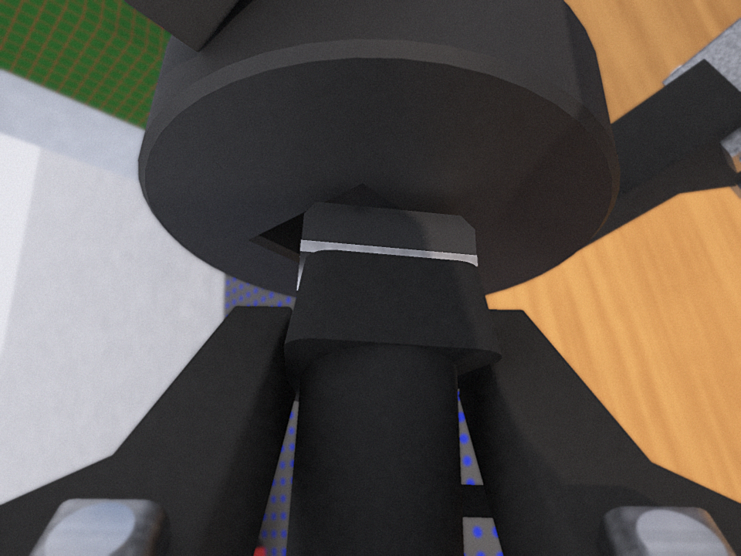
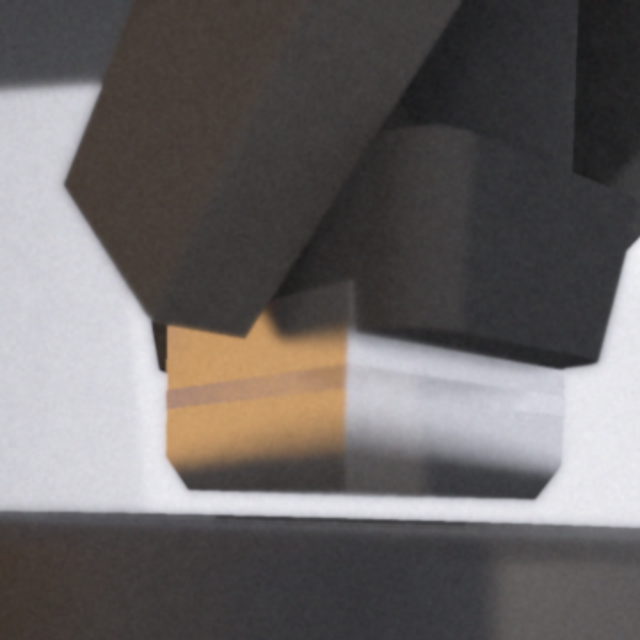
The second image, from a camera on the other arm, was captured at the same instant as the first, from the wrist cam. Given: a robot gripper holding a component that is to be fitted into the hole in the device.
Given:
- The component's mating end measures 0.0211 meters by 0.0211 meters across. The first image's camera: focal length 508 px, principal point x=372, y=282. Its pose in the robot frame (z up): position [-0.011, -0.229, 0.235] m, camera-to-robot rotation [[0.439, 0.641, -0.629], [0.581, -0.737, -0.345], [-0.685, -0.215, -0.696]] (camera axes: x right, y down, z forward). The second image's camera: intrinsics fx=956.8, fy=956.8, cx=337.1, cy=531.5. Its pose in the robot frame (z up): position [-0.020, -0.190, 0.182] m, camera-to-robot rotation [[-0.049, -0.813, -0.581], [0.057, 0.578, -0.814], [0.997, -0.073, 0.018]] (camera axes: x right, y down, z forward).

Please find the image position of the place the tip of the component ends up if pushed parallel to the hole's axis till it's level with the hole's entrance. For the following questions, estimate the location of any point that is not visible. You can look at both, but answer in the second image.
x=358, y=521
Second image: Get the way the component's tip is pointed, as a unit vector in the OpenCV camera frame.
[-0.03, 1.00, 0.03]
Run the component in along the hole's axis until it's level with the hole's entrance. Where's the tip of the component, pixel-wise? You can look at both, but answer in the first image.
x=379, y=231
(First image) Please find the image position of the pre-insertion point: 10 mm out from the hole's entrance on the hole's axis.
x=355, y=307
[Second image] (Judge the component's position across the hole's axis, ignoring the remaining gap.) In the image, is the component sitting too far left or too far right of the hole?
Right
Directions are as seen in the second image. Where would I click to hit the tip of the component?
x=359, y=496
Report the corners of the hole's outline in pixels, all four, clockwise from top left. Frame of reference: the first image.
x=257, y=240, x=362, y=189, x=456, y=251, x=354, y=285
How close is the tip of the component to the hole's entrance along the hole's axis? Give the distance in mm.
2 mm
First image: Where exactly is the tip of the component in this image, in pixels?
x=378, y=242
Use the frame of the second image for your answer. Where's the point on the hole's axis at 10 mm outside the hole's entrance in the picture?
x=343, y=396
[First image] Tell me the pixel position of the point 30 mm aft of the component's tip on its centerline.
x=373, y=465
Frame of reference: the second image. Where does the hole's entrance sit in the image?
x=339, y=520
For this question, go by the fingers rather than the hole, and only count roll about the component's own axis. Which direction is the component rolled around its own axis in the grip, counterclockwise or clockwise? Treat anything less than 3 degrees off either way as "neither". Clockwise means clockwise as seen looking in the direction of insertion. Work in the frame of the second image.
clockwise
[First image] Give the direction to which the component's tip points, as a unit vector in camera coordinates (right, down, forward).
[0.03, -0.92, 0.40]
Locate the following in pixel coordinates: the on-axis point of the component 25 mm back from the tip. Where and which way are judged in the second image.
x=368, y=159
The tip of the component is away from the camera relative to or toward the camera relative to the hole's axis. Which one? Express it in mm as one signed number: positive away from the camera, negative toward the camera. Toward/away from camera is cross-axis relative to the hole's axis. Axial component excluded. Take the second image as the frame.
-6
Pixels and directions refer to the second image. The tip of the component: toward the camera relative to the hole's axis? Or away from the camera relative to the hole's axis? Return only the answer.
toward
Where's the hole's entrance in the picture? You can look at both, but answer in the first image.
x=357, y=246
